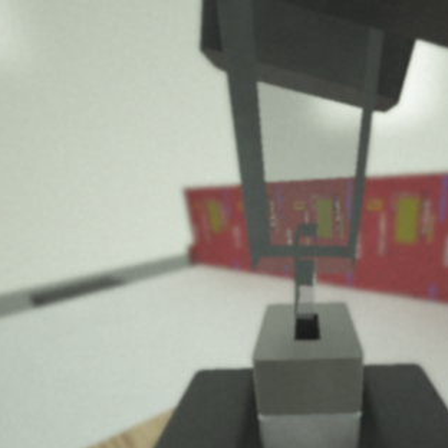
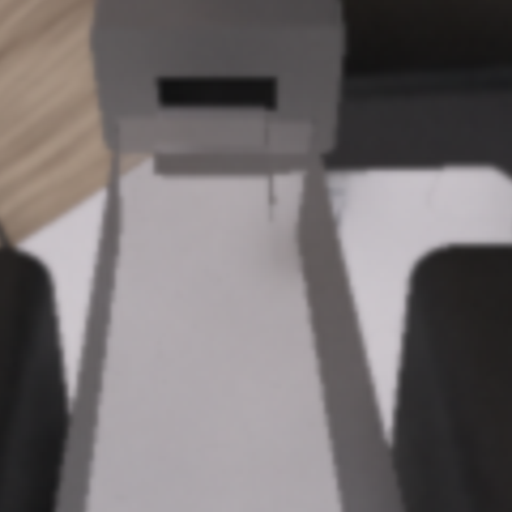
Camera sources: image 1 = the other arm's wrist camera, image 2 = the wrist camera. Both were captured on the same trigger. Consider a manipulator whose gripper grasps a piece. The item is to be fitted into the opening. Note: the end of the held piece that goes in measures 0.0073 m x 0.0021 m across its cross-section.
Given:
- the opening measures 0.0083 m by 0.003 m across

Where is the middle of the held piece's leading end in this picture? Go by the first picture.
x=305, y=306
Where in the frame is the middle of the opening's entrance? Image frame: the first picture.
x=307, y=325
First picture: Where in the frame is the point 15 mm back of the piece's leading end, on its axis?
x=306, y=161
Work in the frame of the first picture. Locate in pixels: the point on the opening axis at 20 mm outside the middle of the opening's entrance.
x=301, y=129
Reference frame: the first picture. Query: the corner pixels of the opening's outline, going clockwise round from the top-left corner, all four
x=295, y=313, x=318, y=312, x=321, y=340, x=293, y=340
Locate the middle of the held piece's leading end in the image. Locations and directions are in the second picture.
x=210, y=117
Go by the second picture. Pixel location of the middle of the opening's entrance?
x=217, y=94
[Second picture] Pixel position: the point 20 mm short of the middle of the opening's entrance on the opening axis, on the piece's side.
x=208, y=336
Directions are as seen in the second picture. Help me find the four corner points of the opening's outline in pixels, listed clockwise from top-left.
x=155, y=77, x=278, y=77, x=277, y=110, x=158, y=110
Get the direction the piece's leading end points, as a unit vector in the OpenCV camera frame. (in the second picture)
[-0.02, -0.69, 0.72]
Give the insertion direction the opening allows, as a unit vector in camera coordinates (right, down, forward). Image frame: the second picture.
[0.03, -0.72, 0.70]
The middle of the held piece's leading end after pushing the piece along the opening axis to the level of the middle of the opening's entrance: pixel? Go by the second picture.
x=211, y=94
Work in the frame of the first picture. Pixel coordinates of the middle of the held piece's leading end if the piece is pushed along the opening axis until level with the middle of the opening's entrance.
x=306, y=324
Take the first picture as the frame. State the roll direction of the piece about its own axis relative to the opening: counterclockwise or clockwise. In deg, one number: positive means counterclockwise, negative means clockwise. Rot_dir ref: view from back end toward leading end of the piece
-4
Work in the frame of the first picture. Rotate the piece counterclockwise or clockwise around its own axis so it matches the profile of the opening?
counterclockwise
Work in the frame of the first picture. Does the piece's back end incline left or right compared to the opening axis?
right
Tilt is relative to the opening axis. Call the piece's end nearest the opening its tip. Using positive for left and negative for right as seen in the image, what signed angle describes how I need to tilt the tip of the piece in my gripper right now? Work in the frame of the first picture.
-2°
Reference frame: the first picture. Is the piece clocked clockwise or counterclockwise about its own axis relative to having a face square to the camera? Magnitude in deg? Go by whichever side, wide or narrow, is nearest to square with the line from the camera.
3 deg clockwise
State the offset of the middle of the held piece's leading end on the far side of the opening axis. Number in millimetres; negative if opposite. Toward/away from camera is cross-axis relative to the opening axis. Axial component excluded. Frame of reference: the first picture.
0.4
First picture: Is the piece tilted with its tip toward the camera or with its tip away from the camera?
It's tilted 3° with its tip away from the camera.
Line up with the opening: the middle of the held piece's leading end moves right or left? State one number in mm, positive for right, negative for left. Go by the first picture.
0.1
